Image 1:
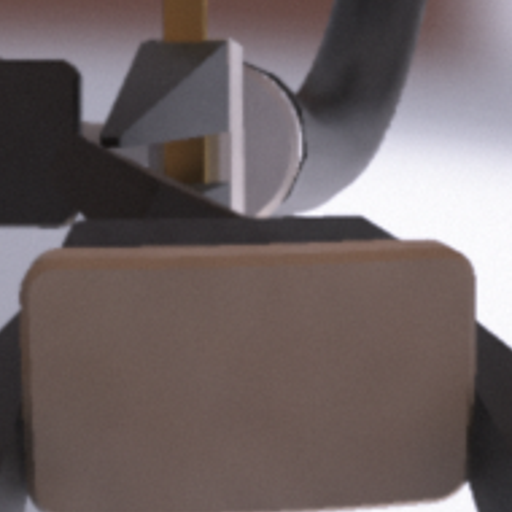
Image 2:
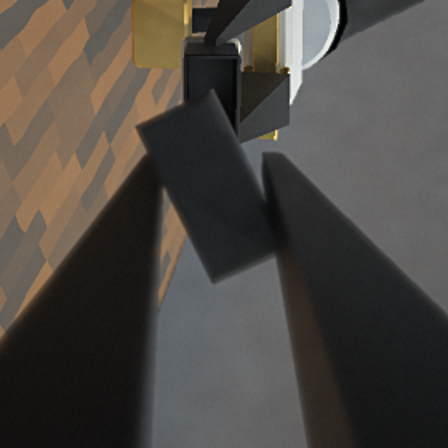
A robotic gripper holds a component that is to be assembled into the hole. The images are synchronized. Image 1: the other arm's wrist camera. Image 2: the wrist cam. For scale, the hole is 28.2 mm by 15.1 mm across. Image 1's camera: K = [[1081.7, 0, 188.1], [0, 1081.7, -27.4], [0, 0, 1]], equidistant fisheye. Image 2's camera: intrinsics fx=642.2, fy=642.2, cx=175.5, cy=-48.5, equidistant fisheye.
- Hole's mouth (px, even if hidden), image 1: (220, 301)
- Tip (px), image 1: (219, 252)
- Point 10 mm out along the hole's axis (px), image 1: (214, 283)
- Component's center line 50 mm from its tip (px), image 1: (140, 200)
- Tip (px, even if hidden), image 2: (214, 138)
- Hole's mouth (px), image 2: (211, 103)
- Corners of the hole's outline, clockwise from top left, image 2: (187, 58), (237, 58), (235, 147), (186, 147)
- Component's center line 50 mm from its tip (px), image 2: (213, 160)
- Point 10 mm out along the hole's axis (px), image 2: (212, 111)
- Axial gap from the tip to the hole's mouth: 31.4 mm
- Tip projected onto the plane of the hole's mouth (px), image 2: (212, 110)
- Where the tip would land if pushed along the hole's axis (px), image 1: (241, 301)
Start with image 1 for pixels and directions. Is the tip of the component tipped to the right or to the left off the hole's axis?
Right
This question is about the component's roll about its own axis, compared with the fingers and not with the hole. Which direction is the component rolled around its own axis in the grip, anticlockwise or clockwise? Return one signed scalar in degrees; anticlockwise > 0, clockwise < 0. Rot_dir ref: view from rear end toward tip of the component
25.8
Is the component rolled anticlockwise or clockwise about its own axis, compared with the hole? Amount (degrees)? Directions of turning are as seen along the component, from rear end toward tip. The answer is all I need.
Anticlockwise, 26.4°
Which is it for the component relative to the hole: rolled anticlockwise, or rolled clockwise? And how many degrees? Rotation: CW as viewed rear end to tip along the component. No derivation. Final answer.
Anticlockwise, 26.4°
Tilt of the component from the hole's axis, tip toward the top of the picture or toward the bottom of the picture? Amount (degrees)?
Down, 1.5°
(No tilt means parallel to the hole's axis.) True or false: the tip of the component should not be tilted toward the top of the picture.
False
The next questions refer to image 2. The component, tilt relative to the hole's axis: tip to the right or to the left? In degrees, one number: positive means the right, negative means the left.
1.6
